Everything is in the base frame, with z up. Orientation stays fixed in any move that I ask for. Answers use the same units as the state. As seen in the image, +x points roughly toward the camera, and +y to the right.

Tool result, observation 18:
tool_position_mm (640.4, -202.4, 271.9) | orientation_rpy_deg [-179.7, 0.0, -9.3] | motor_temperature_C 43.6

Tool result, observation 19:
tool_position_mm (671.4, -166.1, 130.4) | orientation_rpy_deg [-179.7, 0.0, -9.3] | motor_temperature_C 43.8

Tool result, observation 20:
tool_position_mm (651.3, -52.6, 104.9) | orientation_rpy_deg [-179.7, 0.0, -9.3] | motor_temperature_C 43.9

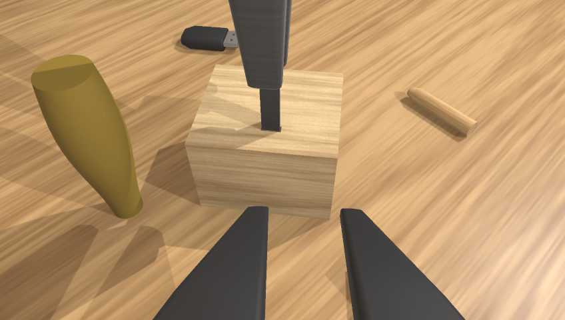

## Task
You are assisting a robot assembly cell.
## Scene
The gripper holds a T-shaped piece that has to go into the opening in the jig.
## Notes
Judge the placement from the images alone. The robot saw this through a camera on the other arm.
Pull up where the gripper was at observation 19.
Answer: (671.4, -166.1, 130.4)

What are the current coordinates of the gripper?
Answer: (651.3, -52.6, 104.9)

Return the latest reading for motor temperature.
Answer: 43.9 C

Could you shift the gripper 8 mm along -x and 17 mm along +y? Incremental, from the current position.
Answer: (-8.0, 17.0, 0.0)

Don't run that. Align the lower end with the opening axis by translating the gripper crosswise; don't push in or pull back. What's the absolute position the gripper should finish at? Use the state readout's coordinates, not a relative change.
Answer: (651.3, -52.5, 104.9)
